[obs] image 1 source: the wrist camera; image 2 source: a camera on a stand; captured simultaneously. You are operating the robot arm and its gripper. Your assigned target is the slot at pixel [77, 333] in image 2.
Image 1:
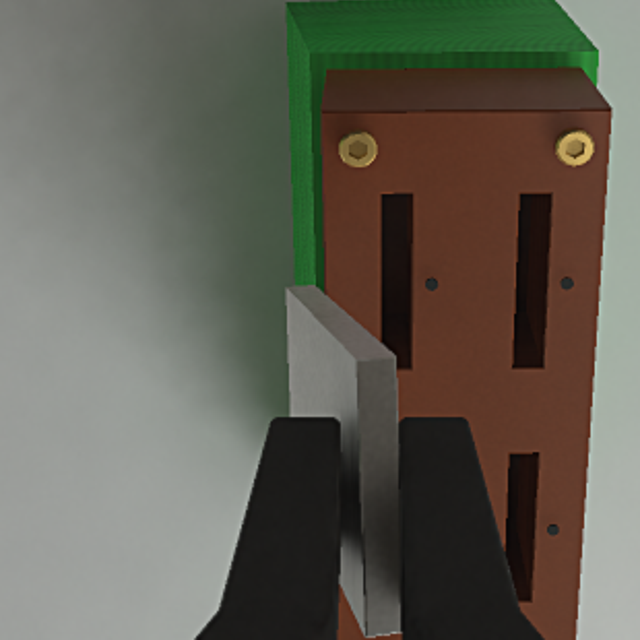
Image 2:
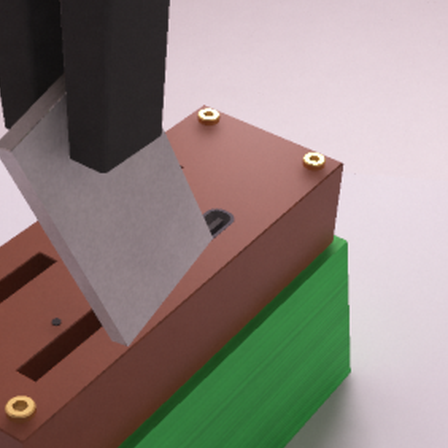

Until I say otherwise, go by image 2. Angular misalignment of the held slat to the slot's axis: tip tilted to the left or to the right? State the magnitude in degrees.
Right, 21°

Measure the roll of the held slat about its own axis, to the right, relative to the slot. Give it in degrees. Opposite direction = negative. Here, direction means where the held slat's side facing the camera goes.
0

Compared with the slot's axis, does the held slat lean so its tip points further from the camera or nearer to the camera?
Further

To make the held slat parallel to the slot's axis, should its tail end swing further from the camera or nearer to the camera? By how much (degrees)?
Further, 4°
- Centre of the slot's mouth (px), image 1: (396, 284)
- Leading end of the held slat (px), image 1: (303, 384)
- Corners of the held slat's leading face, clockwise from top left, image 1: (285, 286), (314, 284), (321, 480), (292, 483)
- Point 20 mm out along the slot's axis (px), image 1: (399, 346)
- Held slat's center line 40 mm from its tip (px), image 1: (361, 469)
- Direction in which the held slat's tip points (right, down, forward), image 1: [-0.22, -0.04, 0.97]
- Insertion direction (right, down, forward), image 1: [0.00, -0.33, 0.95]
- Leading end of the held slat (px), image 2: (164, 288)
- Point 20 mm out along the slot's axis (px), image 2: (71, 256)
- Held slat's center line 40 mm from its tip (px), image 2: (81, 133)
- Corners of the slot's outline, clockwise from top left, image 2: (16, 370), (114, 290), (133, 300), (35, 381)
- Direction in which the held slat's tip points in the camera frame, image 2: [0.27, 0.62, 0.73]
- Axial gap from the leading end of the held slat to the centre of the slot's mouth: 12.4 mm
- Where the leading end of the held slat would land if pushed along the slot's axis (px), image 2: (163, 335)
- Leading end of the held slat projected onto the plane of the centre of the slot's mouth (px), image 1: (307, 343)

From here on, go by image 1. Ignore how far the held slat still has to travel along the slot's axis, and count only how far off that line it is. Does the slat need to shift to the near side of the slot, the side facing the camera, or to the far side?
near

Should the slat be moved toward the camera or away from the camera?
toward the camera
